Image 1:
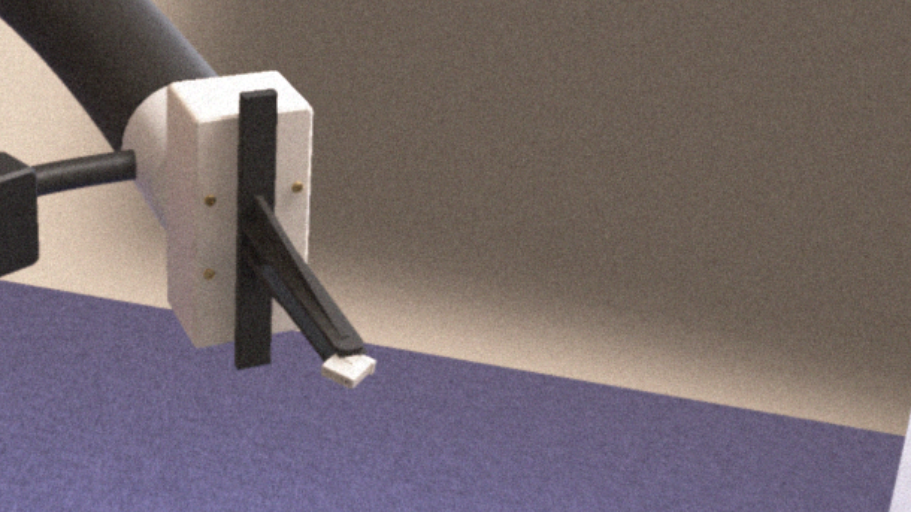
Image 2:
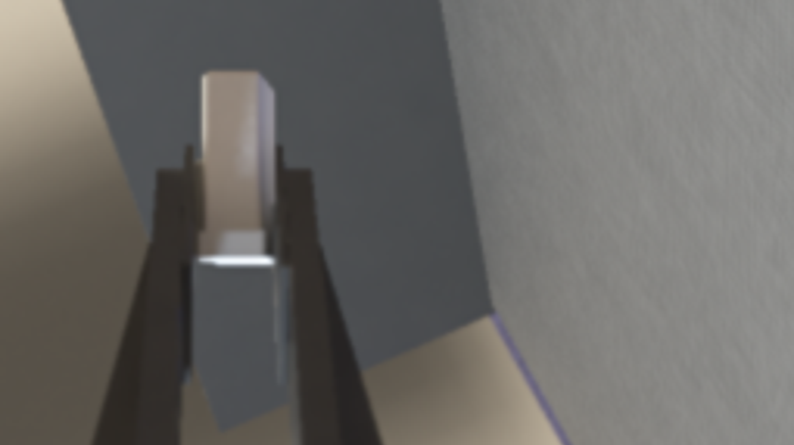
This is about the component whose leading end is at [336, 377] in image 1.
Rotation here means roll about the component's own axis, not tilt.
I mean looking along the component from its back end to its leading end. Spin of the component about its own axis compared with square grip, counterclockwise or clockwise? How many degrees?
Counterclockwise, 7 degrees
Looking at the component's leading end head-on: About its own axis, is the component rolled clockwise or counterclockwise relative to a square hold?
Clockwise
